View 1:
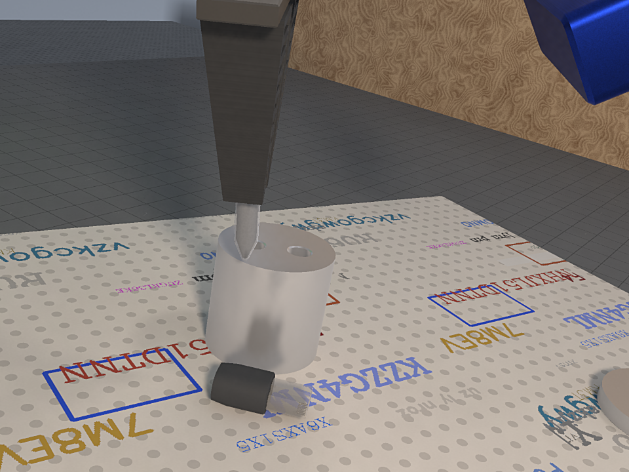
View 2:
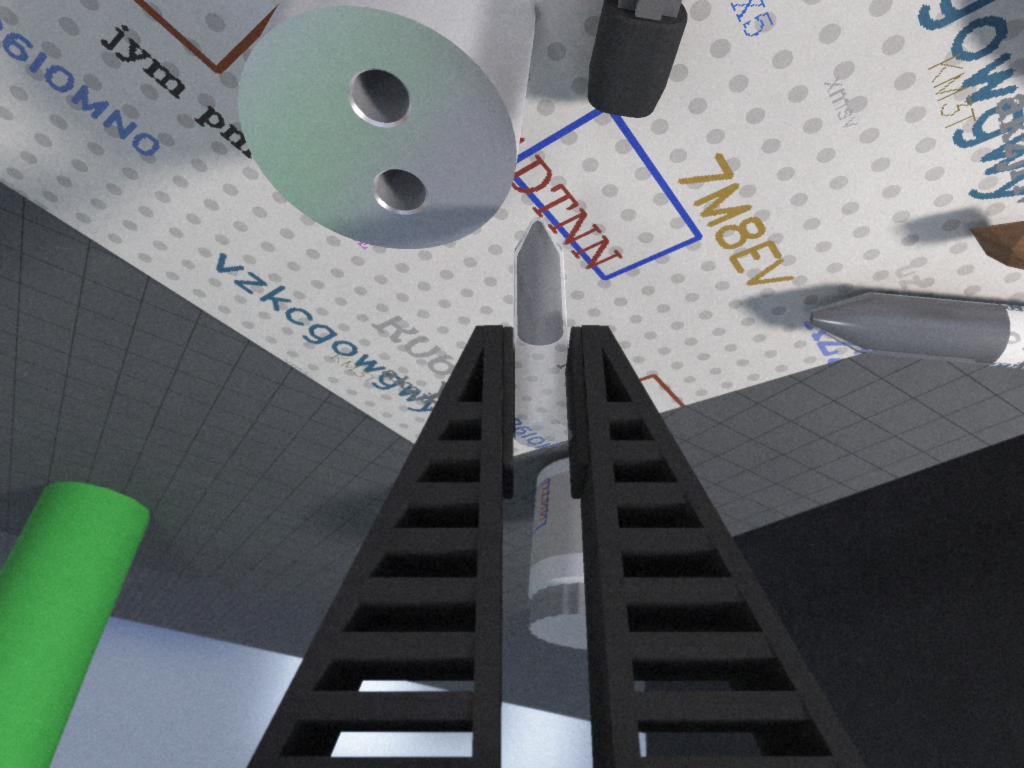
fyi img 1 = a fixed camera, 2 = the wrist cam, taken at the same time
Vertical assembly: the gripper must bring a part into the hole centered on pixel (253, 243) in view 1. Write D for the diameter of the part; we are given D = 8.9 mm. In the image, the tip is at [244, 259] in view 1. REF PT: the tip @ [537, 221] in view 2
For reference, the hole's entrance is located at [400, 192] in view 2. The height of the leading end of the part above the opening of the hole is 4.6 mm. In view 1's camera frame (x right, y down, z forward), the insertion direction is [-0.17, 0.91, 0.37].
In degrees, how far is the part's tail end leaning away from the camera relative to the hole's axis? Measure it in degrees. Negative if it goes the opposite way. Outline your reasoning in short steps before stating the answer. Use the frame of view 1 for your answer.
Tip at [244, 259]
20 mm back along its center line: [247, 210]
If it were straight, that would be at [252, 209]
The difference has a component of 1.7 px nearer to the camera
At about 0.98 px/mm, that's 1.7 / 0.98 = 1.7 mm
Its tail end leans asin(1.7 / 20) = 5° that way, so its tip points further from the camera
So: -5

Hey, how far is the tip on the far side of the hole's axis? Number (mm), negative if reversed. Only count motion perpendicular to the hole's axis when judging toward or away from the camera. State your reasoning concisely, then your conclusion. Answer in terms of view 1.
View 1: tip at [244, 259], hole at [253, 243]
View 2: tip at [537, 221], hole at [400, 192]
Let g be the gap along the axis, d the offset away from view 1's camera, and s the offset to the right in view 1
s ≈ -2.4 mm
In view 1 it looks -6.1 mm out along the axis: 0.92 g + 0.39 d = -6.1
In view 2 it looks 25.0 mm across the axis (right is positive): -0.92 d - 0.39 s = 25.0
Solving: g = 4.5 mm, d = -26.2 mm
So: -26.2

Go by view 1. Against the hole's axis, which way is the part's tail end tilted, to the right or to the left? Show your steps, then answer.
Tip at [244, 259]
20 mm back along its center line: [247, 210]
If it were straight, that would be at [252, 209]
The difference has a component of 4.4 px to the left
At about 2.78 px/mm, that's 4.4 / 2.78 = 1.6 mm
Its tail end leans asin(1.6 / 20) = 5° that way, so its tip points to the right
So: Left
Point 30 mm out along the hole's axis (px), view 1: [264, 174]
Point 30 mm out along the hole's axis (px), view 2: [366, 313]
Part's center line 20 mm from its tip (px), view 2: [539, 309]
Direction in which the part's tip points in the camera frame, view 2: [0.00, -0.86, 0.51]
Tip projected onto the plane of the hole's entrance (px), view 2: [539, 204]
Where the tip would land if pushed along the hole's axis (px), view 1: [243, 270]
